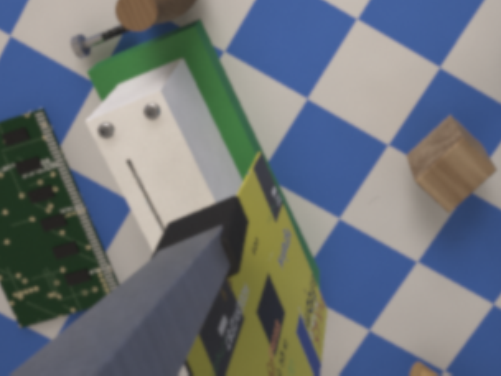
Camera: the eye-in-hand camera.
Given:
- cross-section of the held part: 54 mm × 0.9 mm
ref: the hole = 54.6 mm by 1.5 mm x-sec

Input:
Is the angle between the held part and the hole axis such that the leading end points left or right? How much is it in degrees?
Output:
right, 7 degrees
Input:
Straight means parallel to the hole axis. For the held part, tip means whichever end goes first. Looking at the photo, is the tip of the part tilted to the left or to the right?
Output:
To the right.
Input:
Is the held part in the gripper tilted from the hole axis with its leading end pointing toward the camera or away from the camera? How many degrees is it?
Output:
away, 5 degrees
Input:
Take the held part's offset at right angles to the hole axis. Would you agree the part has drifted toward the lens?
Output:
Yes
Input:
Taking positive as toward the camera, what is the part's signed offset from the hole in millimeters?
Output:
+24.4 mm
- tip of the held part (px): x=293, y=231
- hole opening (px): x=161, y=226
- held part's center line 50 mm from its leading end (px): x=265, y=334
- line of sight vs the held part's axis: 27 degrees
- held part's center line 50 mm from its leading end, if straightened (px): x=286, y=356
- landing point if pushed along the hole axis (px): x=295, y=193
